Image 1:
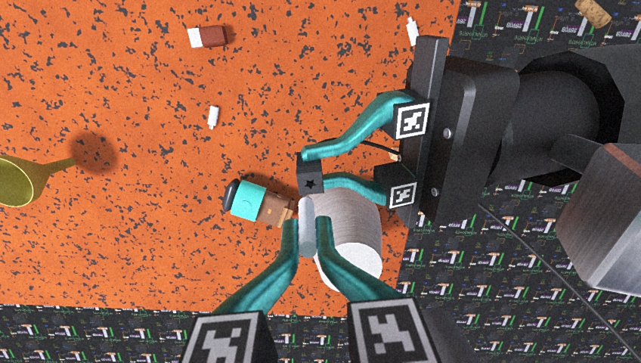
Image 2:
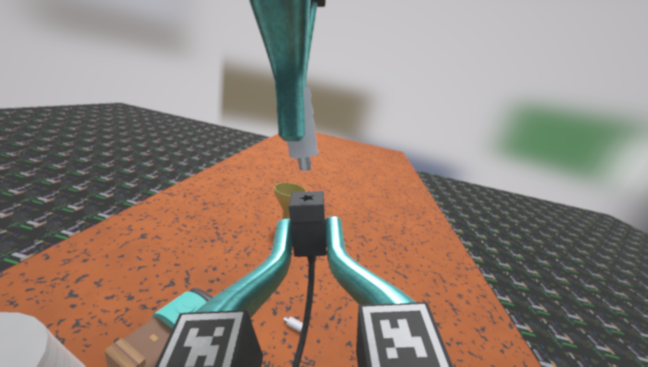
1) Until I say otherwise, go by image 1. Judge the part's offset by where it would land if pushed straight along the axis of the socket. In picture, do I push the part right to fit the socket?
Yes

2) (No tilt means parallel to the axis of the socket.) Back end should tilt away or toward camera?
toward
